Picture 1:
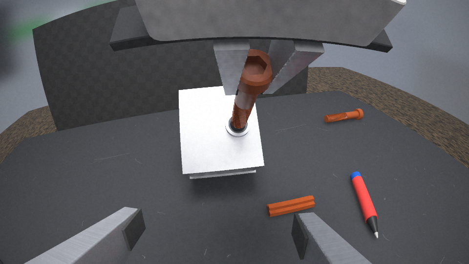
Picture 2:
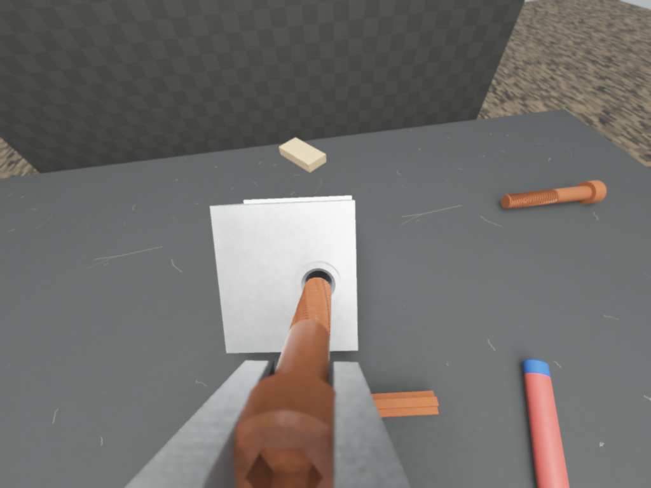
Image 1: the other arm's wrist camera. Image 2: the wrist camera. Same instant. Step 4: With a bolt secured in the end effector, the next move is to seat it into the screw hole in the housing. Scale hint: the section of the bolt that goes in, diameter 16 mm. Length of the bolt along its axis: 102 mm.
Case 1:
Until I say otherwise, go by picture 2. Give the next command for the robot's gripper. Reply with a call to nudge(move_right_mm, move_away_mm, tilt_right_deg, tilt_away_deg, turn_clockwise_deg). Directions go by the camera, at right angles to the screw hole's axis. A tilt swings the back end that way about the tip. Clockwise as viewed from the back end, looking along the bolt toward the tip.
nudge(0.0, -0.2, 0, 0, 0)
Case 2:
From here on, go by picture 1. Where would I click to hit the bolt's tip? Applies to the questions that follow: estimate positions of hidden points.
x=238, y=121
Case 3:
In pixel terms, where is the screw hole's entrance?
x=238, y=123
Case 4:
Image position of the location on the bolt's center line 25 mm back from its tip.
x=241, y=112
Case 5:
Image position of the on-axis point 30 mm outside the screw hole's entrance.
x=240, y=114
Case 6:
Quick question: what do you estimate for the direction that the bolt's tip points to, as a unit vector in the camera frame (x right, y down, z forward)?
[-0.06, 0.27, 0.96]
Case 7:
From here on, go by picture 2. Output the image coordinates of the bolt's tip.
x=317, y=290
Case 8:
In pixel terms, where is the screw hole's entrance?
x=318, y=284
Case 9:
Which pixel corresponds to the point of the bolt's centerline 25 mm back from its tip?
x=314, y=308
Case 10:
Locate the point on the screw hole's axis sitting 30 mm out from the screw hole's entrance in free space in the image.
x=314, y=304
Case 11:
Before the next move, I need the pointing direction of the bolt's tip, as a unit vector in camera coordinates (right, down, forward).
[0.03, -0.16, 0.99]
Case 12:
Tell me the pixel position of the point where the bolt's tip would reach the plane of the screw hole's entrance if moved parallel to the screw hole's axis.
x=318, y=285
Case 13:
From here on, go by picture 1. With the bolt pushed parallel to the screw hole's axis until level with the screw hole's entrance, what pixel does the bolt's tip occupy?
x=238, y=123
